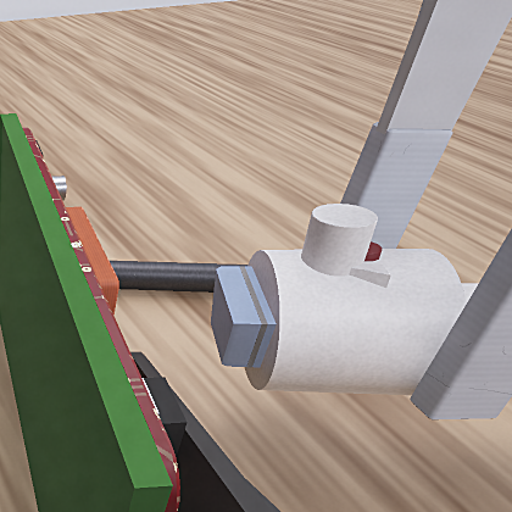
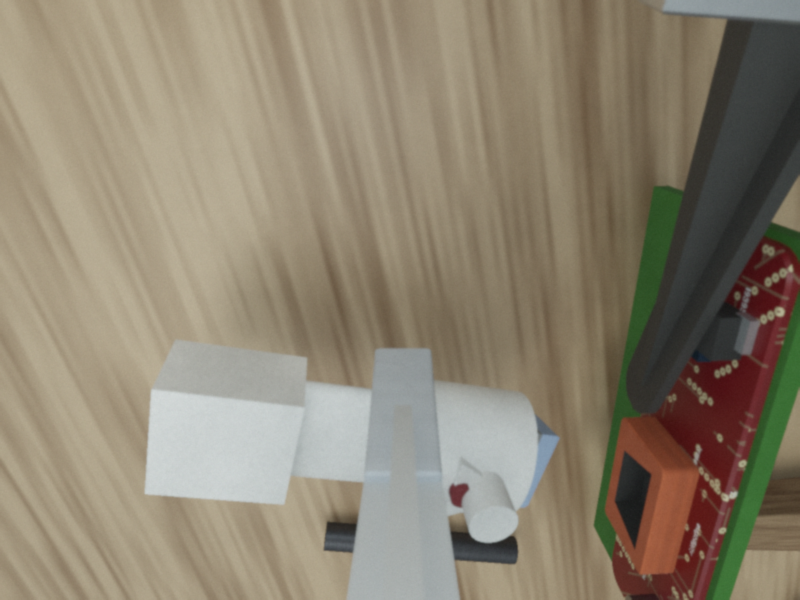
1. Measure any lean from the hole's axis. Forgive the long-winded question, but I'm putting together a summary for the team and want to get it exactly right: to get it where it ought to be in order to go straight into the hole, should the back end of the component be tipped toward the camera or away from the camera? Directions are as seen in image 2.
Away
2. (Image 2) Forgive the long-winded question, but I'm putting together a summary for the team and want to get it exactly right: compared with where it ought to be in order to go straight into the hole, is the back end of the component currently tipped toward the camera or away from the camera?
Toward
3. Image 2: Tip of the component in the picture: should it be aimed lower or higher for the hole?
higher
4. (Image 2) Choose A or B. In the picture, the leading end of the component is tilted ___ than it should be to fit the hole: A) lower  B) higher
A
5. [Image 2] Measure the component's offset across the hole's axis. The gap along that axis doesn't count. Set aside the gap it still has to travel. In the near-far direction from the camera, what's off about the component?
It's too near the camera.
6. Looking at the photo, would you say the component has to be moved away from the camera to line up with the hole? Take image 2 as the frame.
Yes
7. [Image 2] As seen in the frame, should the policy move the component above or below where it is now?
Below
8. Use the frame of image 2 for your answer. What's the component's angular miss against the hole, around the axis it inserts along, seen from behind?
4 degrees clockwise
